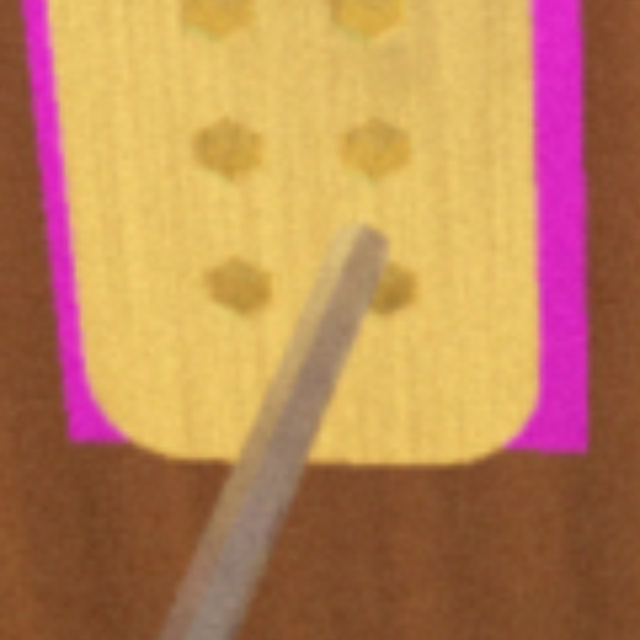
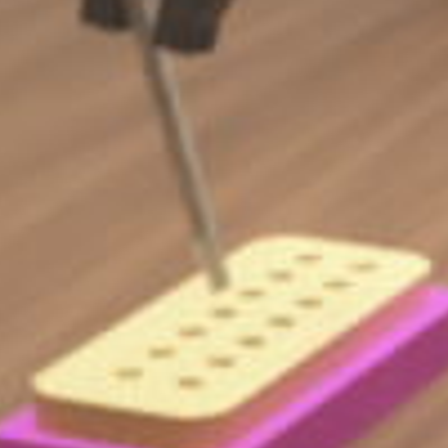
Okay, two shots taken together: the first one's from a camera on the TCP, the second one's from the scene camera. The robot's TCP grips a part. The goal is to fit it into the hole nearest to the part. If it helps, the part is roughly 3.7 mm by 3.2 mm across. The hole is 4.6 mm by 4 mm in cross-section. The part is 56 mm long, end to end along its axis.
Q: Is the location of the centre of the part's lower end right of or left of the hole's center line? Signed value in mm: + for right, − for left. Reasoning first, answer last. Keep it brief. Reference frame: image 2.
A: Tip at [220, 290], hole at [219, 361]
Gap along the axis ≈ 11.2 mm
Pushed straight in, it lands at [219, 361]
Its miss has a component of 0.0 px left
Scale that way ≈ 6.69 px/mm
Offset = 0.0 / 6.69 = 0.0 mm
Answer: 0.0
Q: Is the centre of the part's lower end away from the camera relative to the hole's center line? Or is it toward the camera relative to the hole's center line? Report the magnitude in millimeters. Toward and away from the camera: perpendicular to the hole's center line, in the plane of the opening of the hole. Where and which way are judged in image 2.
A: 0.0 mm
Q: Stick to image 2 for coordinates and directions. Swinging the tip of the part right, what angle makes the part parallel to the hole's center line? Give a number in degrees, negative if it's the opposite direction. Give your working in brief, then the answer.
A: Tip at [220, 290]
30 mm back along its center line: [168, 107]
If it were straight, that would be at [223, 97]
The difference has a component of 54.9 px left
At about 6.81 px/mm, that's 54.9 / 6.81 = 8.1 mm
Its rear end leans asin(8.1 / 30) = 16° that way, so its tip points right
Answer: -16
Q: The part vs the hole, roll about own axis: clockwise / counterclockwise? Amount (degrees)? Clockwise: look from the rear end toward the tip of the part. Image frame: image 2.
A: Clockwise, 4°
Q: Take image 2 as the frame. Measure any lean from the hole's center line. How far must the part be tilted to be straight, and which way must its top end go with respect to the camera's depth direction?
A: 4 degrees, top end away from the camera
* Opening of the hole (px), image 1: [375, 153]
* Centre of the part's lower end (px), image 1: [364, 241]
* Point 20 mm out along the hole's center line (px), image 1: [354, 319]
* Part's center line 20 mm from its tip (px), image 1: [266, 472]
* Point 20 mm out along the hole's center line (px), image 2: [221, 234]
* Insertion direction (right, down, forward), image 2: [-0.04, 0.97, 0.25]
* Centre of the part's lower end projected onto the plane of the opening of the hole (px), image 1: [375, 153]
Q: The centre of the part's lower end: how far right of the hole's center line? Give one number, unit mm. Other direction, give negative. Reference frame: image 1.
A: 0.0
